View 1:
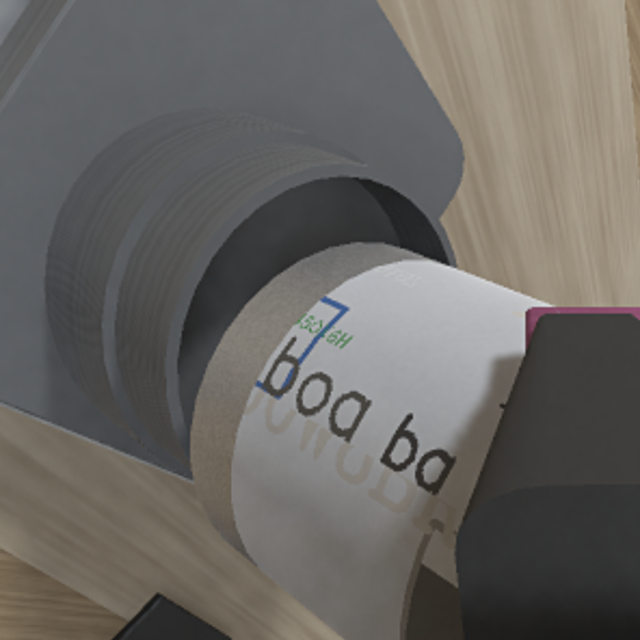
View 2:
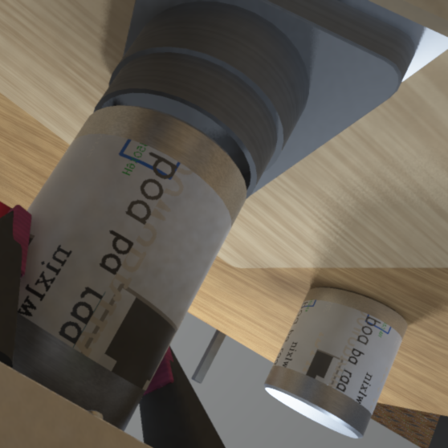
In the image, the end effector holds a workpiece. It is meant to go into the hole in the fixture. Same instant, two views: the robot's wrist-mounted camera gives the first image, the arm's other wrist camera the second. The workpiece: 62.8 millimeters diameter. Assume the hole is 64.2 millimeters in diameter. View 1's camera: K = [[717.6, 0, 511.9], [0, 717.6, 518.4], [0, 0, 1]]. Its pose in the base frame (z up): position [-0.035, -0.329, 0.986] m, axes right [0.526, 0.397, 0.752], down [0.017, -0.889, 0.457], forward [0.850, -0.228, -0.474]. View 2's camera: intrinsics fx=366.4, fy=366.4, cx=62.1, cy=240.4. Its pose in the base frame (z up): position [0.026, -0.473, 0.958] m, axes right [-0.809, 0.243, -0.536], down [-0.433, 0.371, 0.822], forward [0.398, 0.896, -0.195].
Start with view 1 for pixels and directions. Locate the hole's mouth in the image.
[338, 356]

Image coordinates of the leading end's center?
[345, 414]

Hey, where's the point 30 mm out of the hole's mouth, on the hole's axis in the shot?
[448, 417]

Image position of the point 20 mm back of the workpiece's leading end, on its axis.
[419, 457]

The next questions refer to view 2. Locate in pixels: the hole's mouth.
[166, 156]

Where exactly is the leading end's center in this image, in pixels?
[160, 165]

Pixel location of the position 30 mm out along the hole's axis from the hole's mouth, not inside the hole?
[128, 218]

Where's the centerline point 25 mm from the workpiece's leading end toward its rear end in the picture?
[126, 221]

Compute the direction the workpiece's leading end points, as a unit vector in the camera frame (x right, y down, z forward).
[0.52, -0.83, 0.19]

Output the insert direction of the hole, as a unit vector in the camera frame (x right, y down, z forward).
[0.54, -0.82, 0.20]

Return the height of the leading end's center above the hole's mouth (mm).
9.3

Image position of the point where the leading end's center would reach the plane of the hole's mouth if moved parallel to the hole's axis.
[172, 145]

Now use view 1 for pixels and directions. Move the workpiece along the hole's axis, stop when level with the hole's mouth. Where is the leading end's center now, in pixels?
[314, 395]

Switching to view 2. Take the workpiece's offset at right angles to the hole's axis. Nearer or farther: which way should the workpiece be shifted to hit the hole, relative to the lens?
Farther

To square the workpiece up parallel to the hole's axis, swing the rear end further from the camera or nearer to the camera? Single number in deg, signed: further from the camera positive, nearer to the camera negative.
-1

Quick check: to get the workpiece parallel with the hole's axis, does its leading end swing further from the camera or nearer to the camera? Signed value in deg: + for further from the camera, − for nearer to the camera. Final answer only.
1

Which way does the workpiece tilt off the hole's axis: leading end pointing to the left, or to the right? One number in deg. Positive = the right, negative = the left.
-1

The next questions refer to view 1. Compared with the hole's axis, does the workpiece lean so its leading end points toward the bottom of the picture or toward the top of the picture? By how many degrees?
1° down
